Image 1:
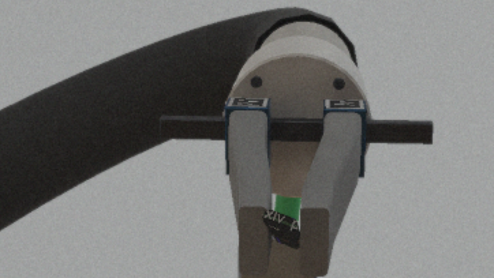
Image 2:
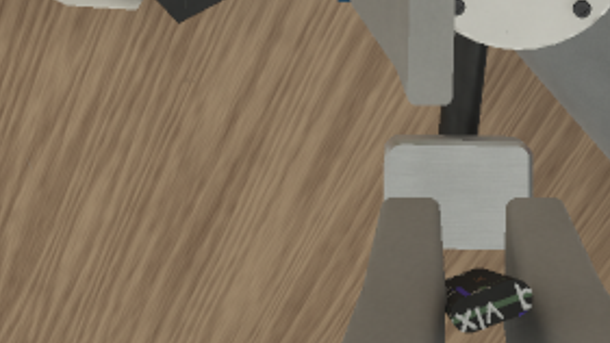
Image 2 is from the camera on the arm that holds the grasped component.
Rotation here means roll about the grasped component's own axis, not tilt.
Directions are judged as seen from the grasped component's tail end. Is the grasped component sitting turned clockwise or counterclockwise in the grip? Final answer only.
counterclockwise
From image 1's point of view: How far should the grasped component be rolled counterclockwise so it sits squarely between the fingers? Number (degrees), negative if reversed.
20
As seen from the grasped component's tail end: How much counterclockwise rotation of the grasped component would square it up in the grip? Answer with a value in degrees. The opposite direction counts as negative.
-20
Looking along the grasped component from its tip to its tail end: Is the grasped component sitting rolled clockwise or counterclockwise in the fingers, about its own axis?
clockwise
